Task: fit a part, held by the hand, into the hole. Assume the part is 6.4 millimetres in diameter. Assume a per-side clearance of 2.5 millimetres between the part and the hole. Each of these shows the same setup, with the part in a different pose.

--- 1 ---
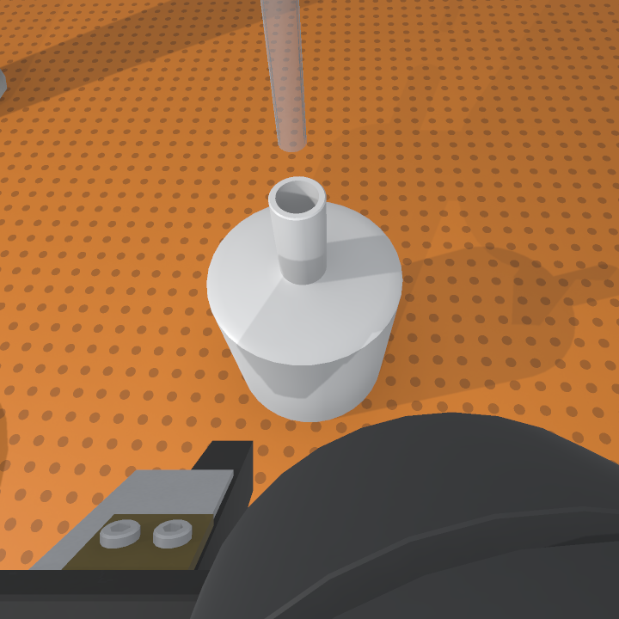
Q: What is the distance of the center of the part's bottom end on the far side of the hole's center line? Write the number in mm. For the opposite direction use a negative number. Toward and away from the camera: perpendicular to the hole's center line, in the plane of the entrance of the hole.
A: 0

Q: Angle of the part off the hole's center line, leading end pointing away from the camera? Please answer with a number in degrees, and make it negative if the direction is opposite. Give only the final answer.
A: 0

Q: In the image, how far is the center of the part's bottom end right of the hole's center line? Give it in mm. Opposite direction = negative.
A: 0

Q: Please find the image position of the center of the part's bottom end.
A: (292, 142)

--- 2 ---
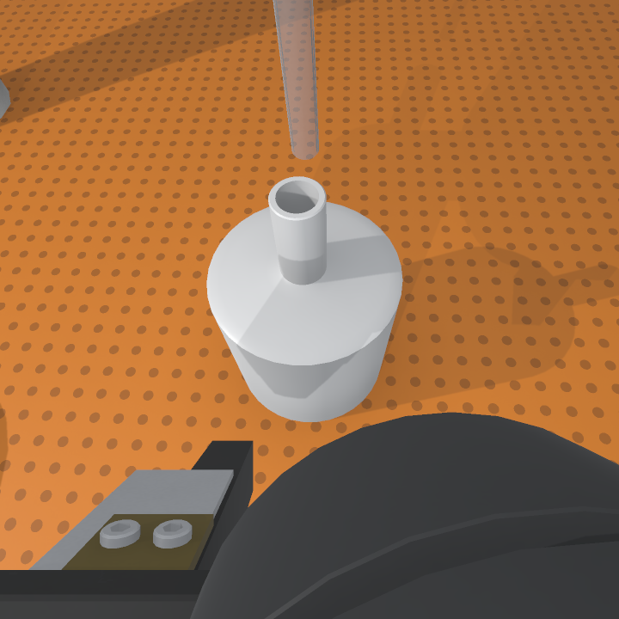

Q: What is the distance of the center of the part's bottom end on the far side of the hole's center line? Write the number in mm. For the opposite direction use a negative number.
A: +2

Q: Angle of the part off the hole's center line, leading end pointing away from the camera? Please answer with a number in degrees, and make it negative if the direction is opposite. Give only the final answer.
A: +8

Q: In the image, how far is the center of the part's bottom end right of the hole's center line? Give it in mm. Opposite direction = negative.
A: +3

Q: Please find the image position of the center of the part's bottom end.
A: (305, 148)

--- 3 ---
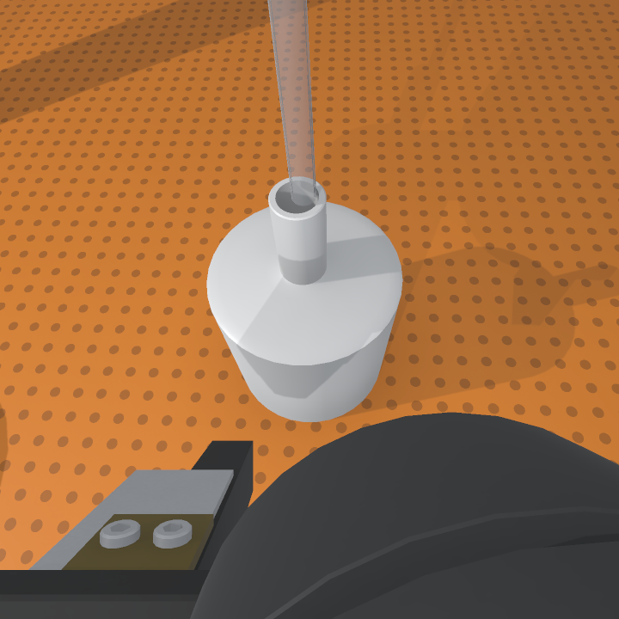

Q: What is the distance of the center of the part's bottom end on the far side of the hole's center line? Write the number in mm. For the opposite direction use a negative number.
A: -1

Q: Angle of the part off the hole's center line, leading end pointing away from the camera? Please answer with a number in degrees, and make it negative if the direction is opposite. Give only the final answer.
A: 0

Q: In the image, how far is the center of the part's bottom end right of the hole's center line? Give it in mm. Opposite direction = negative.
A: +2

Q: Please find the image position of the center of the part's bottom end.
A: (303, 196)

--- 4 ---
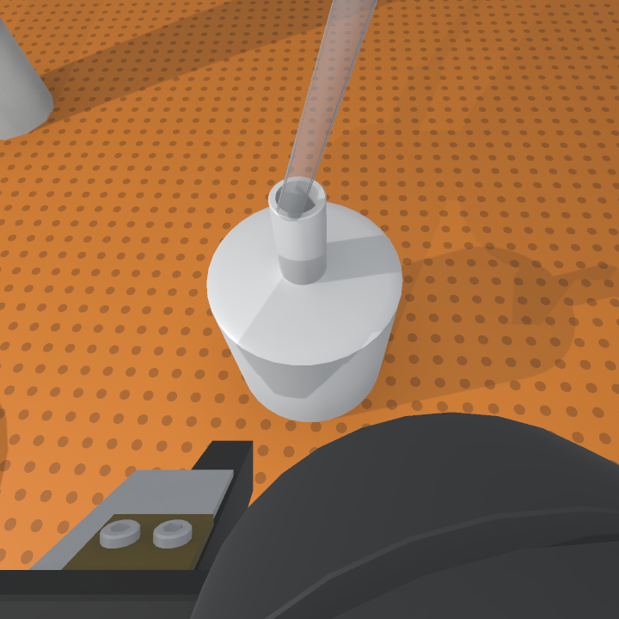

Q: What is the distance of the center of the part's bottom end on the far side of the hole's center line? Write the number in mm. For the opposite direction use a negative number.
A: -6

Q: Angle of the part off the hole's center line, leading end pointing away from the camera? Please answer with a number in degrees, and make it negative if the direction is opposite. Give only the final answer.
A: +4

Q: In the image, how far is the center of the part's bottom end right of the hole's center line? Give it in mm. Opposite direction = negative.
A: -2

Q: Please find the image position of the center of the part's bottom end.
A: (289, 211)

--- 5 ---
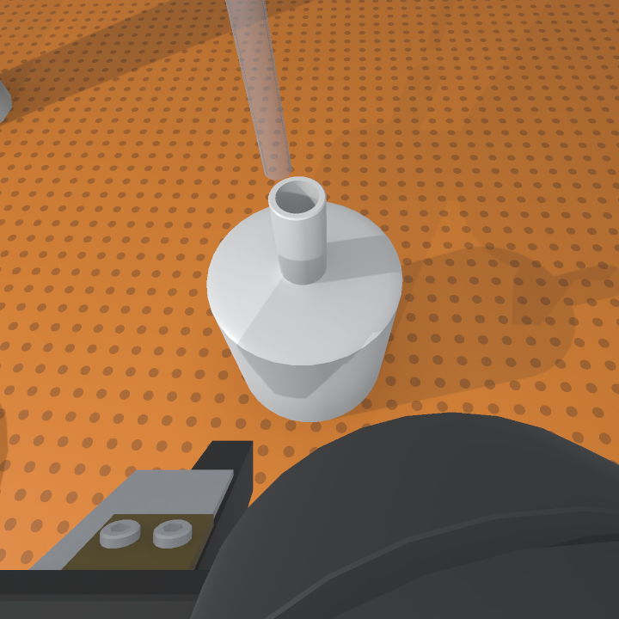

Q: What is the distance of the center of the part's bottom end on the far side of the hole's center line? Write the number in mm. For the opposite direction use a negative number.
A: -2

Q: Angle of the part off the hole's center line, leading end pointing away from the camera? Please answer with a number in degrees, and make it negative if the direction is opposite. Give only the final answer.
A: -4

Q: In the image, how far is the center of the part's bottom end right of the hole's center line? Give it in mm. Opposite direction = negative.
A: -4

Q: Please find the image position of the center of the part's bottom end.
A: (278, 170)

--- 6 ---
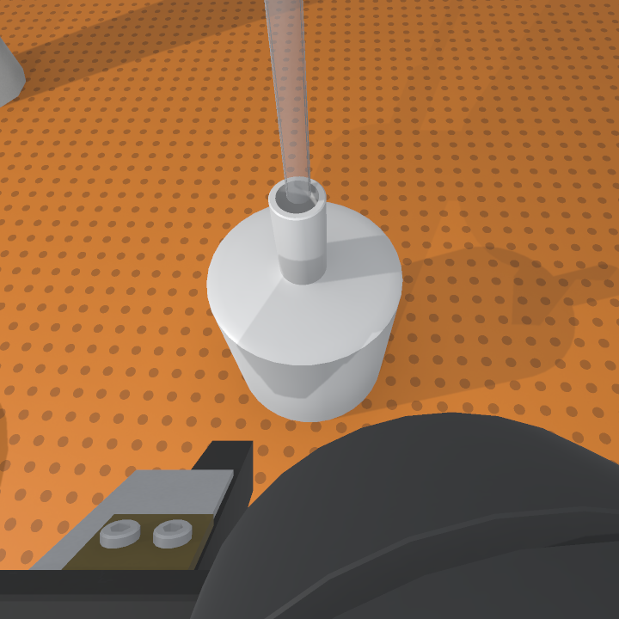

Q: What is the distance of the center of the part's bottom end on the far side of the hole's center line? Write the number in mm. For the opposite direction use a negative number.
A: 0

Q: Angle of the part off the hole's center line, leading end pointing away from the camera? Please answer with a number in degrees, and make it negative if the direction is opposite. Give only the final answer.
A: 0

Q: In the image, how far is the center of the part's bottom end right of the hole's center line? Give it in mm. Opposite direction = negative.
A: 0

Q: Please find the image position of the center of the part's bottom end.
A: (298, 194)

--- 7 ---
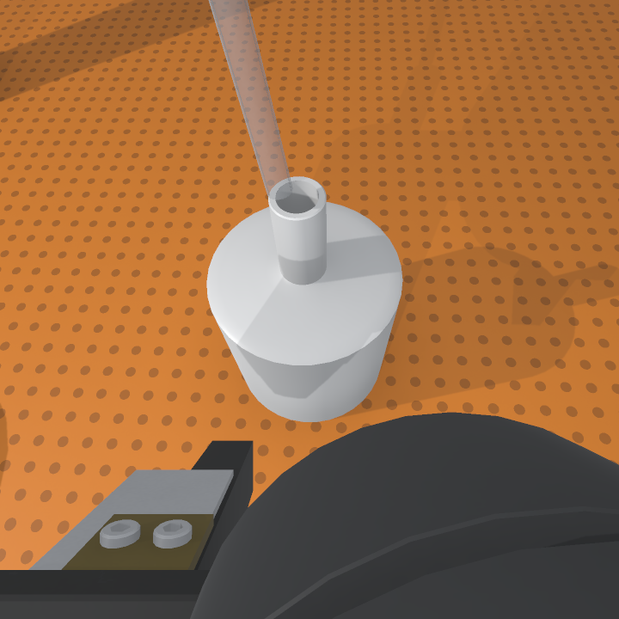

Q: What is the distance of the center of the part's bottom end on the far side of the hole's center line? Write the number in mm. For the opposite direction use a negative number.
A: -3

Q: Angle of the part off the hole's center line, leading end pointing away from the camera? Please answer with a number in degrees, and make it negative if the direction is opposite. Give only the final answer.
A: -9

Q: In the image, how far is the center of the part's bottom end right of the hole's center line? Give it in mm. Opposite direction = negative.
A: -4

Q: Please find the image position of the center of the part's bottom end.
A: (280, 191)

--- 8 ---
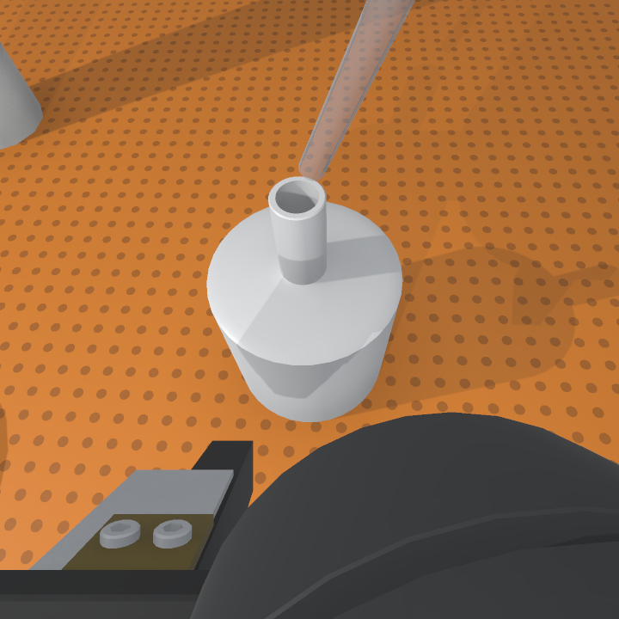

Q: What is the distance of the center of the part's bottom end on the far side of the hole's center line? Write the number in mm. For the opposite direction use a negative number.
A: -1

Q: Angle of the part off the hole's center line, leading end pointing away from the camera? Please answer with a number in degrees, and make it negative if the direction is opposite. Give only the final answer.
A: +12

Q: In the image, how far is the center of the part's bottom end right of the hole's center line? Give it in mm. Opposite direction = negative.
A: +4

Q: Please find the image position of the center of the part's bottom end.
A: (311, 169)
